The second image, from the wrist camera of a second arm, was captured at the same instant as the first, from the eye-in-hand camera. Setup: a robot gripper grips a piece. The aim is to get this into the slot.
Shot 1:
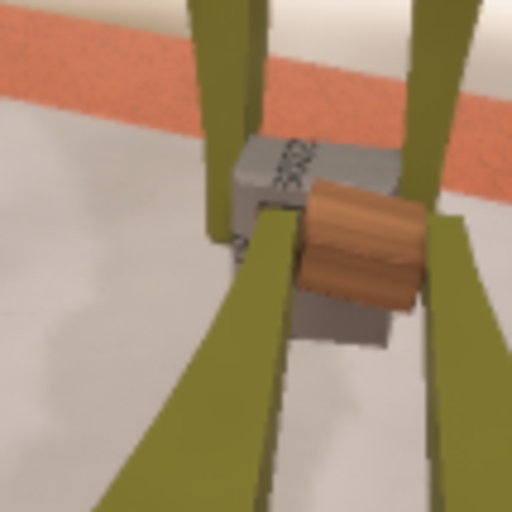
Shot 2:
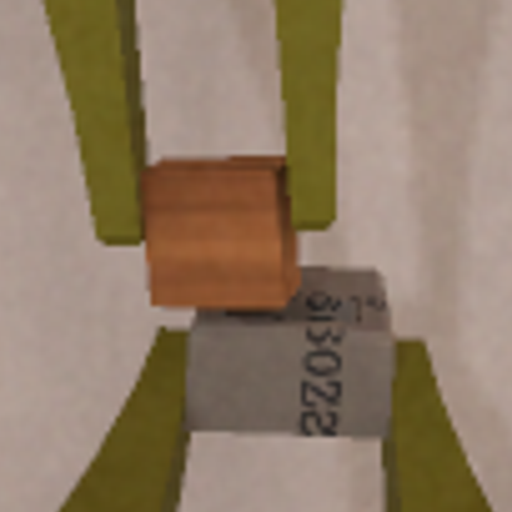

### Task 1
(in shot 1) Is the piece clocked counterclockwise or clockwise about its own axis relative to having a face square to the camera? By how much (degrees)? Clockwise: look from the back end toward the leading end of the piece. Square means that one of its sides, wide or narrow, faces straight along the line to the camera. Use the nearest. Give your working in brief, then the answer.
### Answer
Across its leading end, its midline runs from [309, 200] to [415, 226]
Square to the camera, that would run from [307, 211] to [417, 214]
So it's rolled about 14° clockwise
Answer: clockwise, 14°

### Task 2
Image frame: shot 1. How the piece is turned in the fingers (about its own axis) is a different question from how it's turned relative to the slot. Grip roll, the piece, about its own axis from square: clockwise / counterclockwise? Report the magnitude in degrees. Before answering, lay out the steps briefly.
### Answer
Across its leading end, its midline runs from [309, 200] to [415, 226]
Square in the fingers, that would run from [307, 211] to [417, 214]
So it's rolled about 14° clockwise
Answer: clockwise, 14°

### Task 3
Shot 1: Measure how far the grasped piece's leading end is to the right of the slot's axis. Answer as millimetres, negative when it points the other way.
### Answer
7.5

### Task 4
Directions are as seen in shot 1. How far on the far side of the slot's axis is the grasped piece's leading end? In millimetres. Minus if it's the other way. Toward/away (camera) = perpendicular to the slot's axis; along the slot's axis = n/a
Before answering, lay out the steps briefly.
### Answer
Shot 1: leading end at [362, 213], slot at [313, 232]
Shot 2: leading end at [227, 297], slot at [290, 308]
Let g be the gap along the axis, d the offset away from shot 1's camera, and s the offset to the right in shot 1
s ≈ 7.5 mm
In shot 1 it looks -5.9 mm out along the axis: 0.55 g + 0.83 d - 0.02 s = -5.9
In shot 2 it looks 1.2 mm out along the axis: 0.95 g + 0.31 d + 0.08 s = 1.2
Solving: g = 3.7 mm, d = -9.4 mm
Answer: -9.4

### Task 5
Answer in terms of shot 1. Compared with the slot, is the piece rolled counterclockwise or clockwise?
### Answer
clockwise

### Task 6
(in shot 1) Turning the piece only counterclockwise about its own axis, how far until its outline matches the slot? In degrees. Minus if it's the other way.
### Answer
14

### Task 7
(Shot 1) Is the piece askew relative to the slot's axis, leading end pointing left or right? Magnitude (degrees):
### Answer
left, 7°

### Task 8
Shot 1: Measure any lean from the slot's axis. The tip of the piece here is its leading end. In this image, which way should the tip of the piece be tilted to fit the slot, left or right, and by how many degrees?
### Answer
Right, 7 degrees
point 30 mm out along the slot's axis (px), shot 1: [277, 332]
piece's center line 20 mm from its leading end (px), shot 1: [359, 277]
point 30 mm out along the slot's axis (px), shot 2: [301, 117]
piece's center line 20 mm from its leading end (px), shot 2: [215, 165]
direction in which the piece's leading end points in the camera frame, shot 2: [0.07, 0.99, 0.14]
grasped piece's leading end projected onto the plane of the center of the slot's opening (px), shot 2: [225, 321]
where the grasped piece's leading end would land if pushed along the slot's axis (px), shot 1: [365, 202]
